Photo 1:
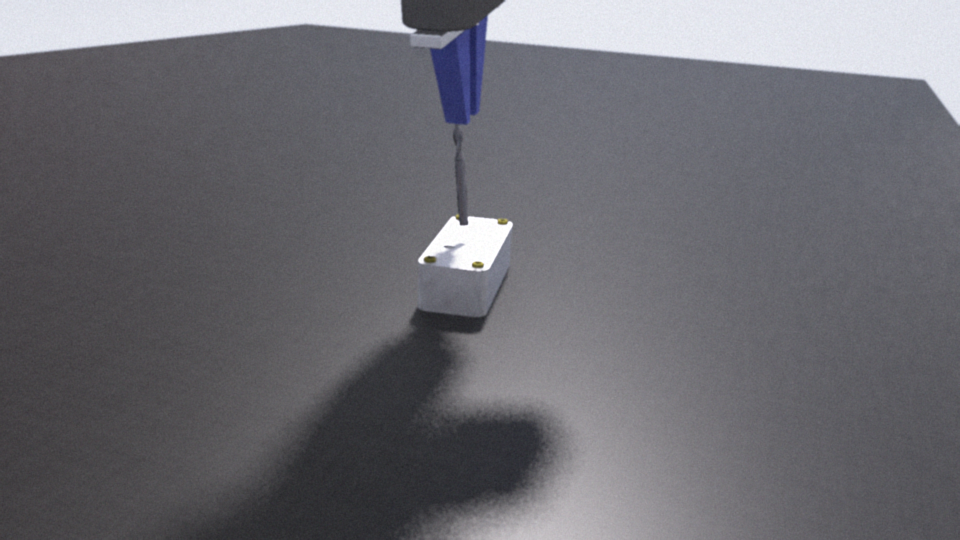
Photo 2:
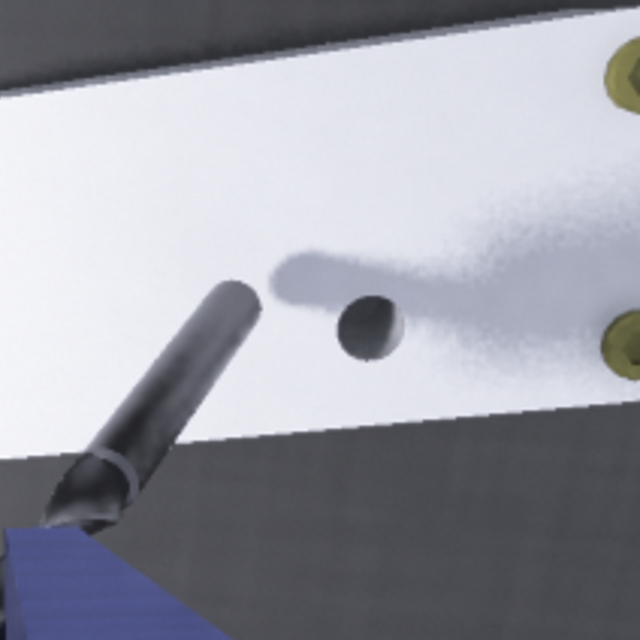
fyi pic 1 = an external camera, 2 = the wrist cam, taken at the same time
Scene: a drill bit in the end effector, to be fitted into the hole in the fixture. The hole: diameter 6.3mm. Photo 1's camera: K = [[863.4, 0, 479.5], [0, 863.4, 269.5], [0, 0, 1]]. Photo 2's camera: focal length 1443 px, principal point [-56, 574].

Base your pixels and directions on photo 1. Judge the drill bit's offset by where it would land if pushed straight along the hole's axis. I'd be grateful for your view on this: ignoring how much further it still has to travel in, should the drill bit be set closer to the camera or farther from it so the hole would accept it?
closer
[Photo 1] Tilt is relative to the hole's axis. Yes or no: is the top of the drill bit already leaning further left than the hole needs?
yes
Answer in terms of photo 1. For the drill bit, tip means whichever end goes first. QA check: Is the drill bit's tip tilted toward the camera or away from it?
The tip is tilted 20° toward the camera.
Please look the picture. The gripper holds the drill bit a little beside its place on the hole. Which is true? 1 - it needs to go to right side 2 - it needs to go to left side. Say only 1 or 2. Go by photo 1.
2
